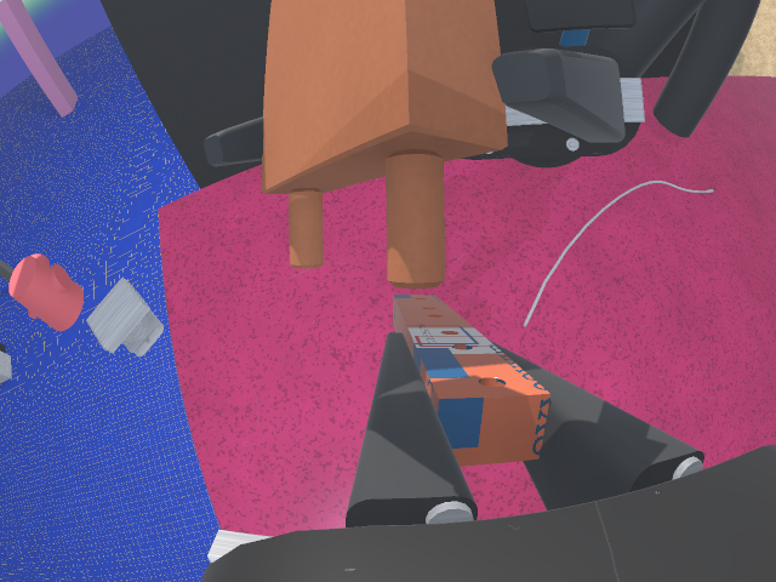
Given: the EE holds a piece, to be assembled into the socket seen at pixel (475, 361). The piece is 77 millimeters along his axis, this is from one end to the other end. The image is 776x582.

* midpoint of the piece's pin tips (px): (347, 274)
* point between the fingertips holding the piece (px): (319, 115)
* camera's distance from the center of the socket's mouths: 9.9 cm
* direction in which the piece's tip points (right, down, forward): [0.02, 0.99, 0.14]
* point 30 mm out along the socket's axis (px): (482, 242)
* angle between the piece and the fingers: 72°
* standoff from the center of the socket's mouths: 25 mm
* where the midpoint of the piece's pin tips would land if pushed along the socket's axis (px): (348, 451)
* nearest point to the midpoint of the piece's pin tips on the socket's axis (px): (481, 261)
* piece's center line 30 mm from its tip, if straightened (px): (354, 52)

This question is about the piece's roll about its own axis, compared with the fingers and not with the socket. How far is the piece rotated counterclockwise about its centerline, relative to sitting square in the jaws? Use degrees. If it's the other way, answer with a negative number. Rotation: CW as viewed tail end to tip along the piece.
-25

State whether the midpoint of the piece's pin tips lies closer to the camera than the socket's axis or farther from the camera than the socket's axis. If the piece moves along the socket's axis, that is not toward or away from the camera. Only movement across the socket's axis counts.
closer

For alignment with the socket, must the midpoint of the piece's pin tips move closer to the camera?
no

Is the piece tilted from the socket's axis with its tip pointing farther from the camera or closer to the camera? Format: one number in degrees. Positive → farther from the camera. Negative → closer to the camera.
1

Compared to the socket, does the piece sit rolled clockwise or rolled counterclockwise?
counterclockwise

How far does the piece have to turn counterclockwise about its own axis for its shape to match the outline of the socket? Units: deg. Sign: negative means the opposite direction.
-30
